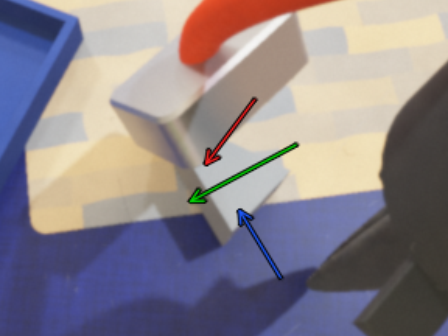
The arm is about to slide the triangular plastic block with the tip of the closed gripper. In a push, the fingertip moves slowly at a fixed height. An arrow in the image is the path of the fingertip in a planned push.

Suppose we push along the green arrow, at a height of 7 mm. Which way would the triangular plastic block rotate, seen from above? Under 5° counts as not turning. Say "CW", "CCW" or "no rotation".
CW
